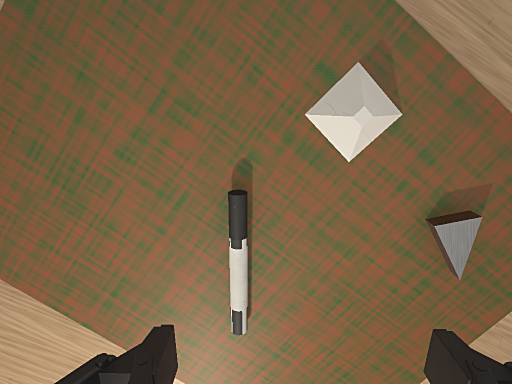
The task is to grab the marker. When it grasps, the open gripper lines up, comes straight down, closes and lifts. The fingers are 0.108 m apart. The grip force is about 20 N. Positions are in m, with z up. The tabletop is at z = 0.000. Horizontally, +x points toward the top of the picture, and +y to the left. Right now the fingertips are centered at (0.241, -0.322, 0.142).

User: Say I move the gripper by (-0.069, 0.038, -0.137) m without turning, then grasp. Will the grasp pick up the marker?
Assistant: Yes.

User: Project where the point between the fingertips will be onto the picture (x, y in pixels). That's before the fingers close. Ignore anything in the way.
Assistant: (239, 288)

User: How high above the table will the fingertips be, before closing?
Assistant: 0.005 m

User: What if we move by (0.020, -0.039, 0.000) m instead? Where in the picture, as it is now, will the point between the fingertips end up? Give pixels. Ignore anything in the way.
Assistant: (398, 310)

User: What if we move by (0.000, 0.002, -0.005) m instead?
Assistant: (295, 338)
